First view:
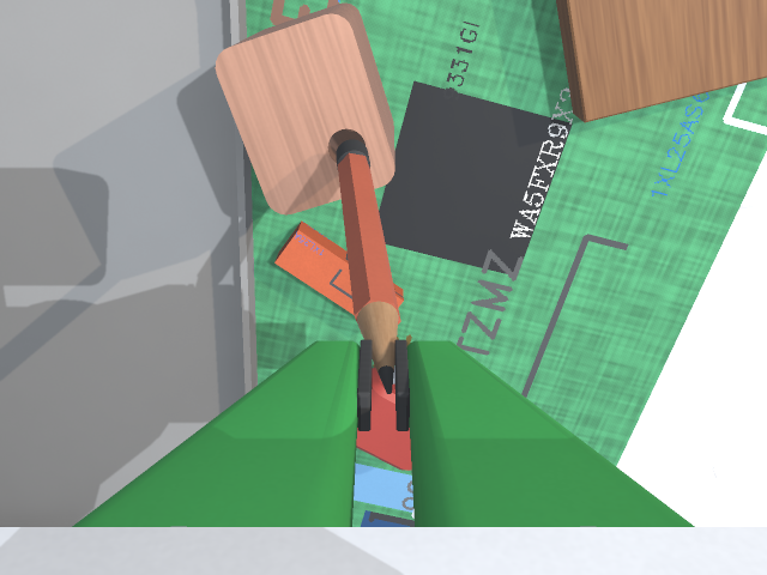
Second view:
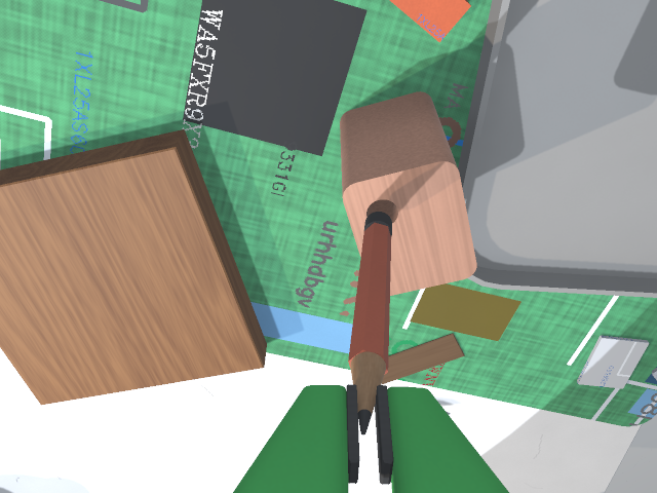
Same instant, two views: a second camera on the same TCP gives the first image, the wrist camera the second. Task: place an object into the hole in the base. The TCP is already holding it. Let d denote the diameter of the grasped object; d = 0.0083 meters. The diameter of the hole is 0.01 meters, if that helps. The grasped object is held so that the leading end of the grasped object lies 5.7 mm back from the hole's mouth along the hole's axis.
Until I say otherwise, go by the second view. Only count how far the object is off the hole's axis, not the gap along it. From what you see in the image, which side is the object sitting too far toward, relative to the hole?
The left
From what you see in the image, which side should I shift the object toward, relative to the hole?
The right
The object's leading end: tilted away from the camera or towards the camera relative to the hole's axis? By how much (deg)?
Away, 10 deg
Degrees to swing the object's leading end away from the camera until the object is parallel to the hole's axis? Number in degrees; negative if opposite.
-10
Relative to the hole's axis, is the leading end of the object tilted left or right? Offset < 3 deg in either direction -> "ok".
Right
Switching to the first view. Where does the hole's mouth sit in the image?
(346, 147)
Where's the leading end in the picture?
(351, 153)
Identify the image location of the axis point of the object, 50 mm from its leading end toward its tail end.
(366, 249)
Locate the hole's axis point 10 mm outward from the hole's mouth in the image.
(344, 157)
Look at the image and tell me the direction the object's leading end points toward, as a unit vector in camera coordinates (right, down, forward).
[-0.10, -0.54, 0.84]
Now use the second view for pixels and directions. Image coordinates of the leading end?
(378, 222)
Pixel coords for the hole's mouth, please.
(382, 213)
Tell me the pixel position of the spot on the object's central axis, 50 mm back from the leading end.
(372, 305)
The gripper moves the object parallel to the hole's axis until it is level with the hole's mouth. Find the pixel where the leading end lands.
(377, 213)
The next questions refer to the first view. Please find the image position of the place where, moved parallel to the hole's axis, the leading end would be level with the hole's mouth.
(352, 148)
